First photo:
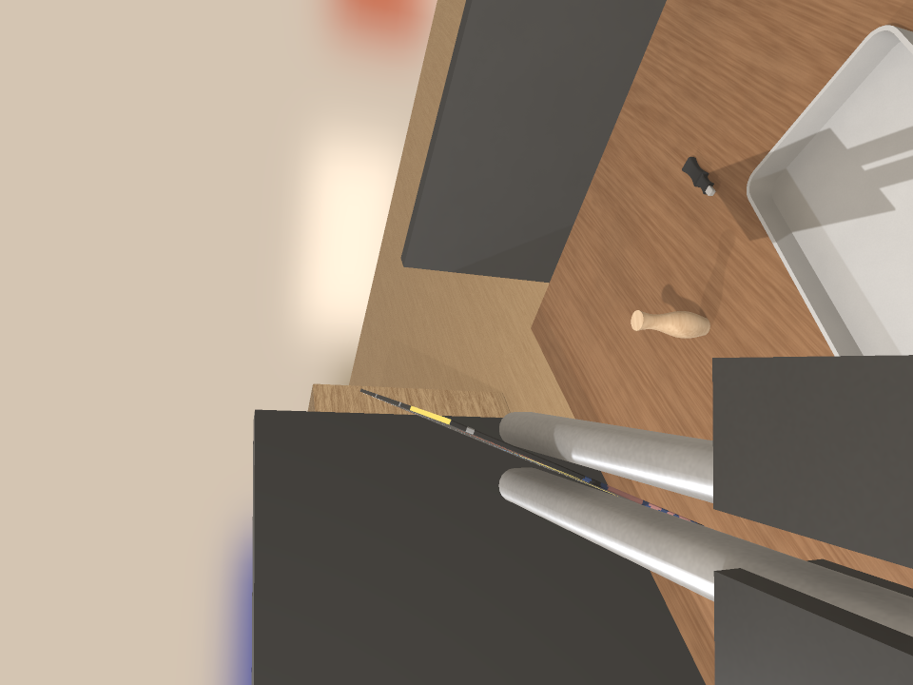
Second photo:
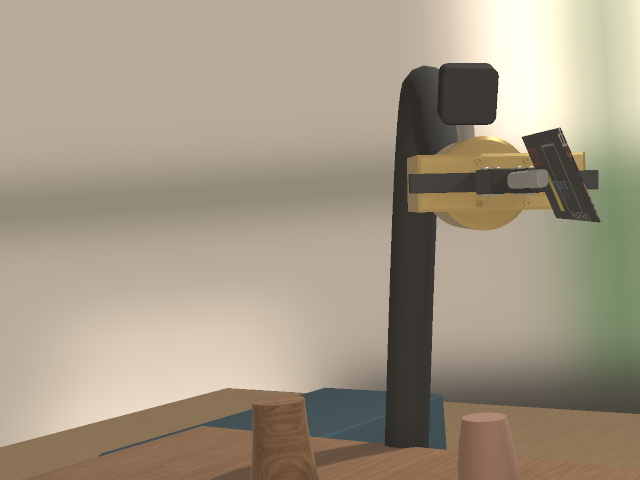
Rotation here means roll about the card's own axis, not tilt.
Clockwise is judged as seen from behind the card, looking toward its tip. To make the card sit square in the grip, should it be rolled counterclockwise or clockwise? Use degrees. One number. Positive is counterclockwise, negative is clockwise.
22.5
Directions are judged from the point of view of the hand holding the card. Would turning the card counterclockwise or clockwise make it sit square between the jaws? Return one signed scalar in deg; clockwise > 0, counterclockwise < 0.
-22.5
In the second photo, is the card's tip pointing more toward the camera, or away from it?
Toward
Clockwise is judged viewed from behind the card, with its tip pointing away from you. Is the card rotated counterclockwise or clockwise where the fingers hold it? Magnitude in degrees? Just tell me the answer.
22.5° clockwise
